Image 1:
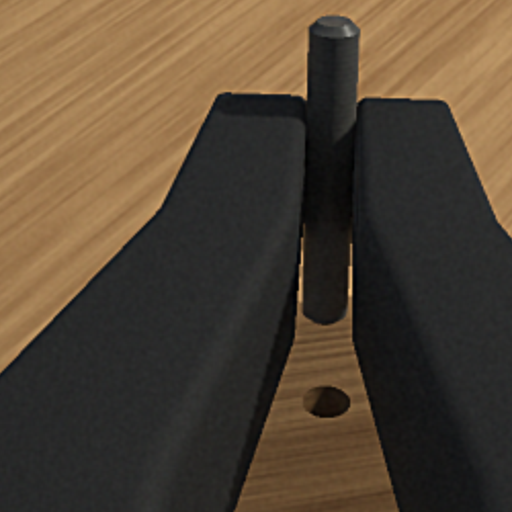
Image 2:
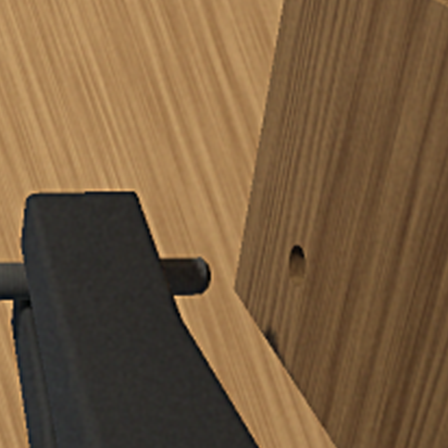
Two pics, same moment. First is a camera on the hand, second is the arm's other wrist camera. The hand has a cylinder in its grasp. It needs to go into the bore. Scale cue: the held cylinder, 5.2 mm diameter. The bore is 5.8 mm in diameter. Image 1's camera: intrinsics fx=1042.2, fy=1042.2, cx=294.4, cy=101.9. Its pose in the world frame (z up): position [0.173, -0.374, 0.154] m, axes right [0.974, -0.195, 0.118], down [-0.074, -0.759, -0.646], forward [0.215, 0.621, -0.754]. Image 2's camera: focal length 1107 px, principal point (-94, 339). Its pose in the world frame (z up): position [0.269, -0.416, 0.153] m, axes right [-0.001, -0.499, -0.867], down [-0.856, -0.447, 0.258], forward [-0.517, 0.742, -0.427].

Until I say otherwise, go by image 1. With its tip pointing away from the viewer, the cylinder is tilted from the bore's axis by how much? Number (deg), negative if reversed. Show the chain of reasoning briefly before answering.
Tip at (324, 316)
30 mm back along its center line: (332, 66)
If it were straight, that would be at (332, 66)
The difference has a component of 0.0 px away from the viewer
At about 3.6 px/mm, that's 0.0 / 3.6 = 0.0 mm
Its rear end leans asin(0.0 / 30) = 0° that way
Answer: 0

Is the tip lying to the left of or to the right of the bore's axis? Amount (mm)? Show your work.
Tip at (324, 316), bore at (326, 401)
Gap along the axis ≈ 12.6 mm
Pushed straight in, it lands at (321, 407)
Its miss has a component of 4.7 px to the left
Scale that way ≈ 8.55 px/mm
Offset = 4.7 / 8.55 = 0.5 mm
Answer: Left, 0.5 mm
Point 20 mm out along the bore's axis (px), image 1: (331, 255)
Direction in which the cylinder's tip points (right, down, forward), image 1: [-0.02, 0.92, 0.39]
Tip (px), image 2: (206, 275)
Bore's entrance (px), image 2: (297, 265)
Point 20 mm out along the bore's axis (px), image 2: (152, 269)
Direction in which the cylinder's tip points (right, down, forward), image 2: [1.00, -0.03, 0.05]
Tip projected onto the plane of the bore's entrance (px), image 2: (298, 273)

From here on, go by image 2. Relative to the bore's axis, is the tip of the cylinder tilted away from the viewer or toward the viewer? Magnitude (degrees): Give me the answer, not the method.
0°
